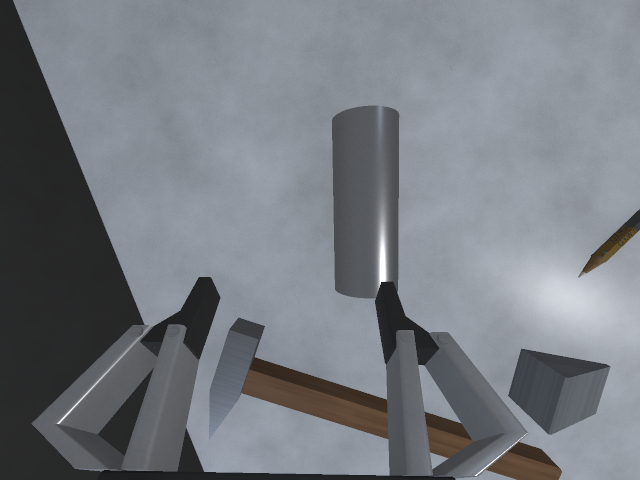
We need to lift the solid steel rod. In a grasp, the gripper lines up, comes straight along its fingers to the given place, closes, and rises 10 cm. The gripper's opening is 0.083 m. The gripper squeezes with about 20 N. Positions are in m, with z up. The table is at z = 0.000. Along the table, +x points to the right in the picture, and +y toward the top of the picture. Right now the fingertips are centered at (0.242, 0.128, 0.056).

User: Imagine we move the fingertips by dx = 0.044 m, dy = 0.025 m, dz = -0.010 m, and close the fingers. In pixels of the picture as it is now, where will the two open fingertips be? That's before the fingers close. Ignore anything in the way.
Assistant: (302, 237) and (454, 241)

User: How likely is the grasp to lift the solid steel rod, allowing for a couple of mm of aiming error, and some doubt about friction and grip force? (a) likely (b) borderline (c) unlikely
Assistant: c

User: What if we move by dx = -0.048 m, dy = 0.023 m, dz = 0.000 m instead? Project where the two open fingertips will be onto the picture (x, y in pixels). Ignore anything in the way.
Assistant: (119, 243) and (284, 247)

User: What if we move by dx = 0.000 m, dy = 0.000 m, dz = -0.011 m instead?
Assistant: (224, 282) and (373, 286)

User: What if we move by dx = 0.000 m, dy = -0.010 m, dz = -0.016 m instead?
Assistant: (227, 296) and (371, 299)

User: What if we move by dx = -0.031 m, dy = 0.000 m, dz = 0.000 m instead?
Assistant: (154, 288) and (316, 292)
